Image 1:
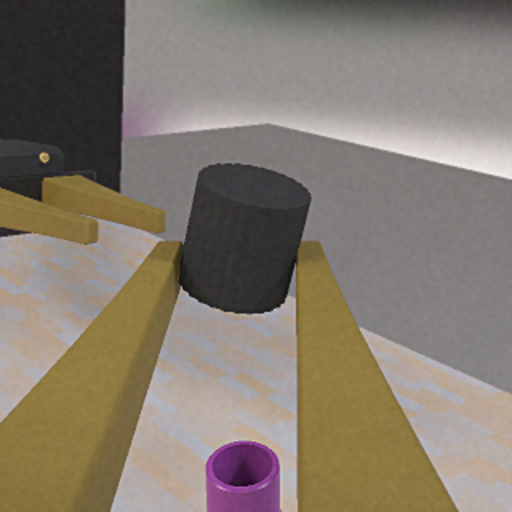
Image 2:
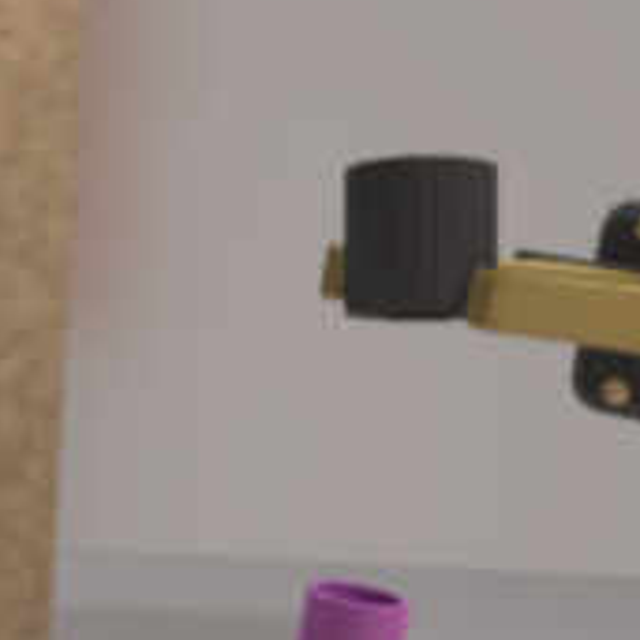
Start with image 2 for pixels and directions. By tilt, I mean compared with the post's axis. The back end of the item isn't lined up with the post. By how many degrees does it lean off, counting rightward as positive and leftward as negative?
-10°
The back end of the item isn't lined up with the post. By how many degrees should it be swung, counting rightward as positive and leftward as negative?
+10°
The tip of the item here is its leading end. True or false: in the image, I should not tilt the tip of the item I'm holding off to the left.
False
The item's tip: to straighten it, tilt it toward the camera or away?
Away, by 8°.
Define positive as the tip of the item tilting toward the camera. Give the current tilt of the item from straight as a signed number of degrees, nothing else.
8
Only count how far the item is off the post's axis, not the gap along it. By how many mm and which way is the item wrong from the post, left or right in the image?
1 mm right
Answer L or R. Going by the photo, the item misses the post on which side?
R
